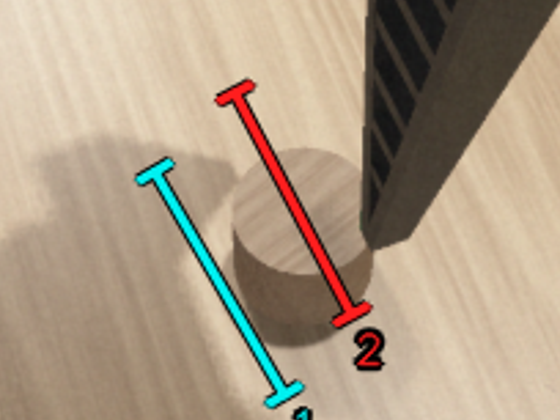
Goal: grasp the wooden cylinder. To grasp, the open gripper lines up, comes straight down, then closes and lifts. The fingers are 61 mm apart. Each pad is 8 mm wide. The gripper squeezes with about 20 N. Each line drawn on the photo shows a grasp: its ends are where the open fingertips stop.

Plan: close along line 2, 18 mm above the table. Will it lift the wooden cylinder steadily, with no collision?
Yes.
